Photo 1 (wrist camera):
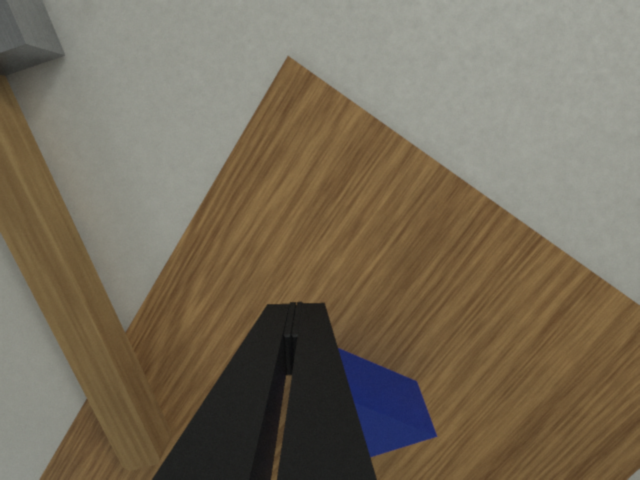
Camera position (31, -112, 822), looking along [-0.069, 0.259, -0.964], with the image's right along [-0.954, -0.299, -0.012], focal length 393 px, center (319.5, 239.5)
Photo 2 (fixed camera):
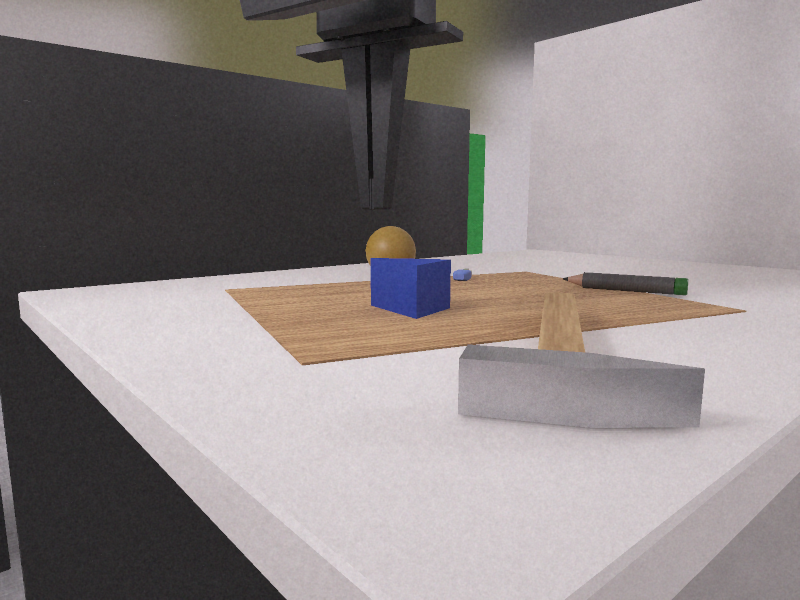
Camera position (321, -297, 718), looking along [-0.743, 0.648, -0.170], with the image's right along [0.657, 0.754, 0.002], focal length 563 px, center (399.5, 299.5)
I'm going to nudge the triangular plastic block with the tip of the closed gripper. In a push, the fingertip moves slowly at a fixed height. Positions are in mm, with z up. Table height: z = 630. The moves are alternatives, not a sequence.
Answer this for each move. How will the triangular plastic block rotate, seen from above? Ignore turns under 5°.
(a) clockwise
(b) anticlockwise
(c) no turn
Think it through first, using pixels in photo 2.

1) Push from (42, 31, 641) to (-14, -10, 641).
Center of mass: (412, 285)
Path: (482, 305) to (394, 301)
Looking along the push, its line passes 21 mm left of the center of mass.
Pushing on the left turns it clockwise.
Answer: a

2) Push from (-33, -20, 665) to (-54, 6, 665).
Center of mass: (412, 285)
Path: (370, 270) to (379, 266)
Looking along the push, its line passes 31 mm left of the center of mass.
Pushing on the left turns it clockwise.
Answer: a

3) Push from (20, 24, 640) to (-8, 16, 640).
Center of mass: (412, 285)
Path: (455, 303) to (423, 299)
The line of the push goes through the center of mass.
That leaves almost no lever to turn it.
Answer: c
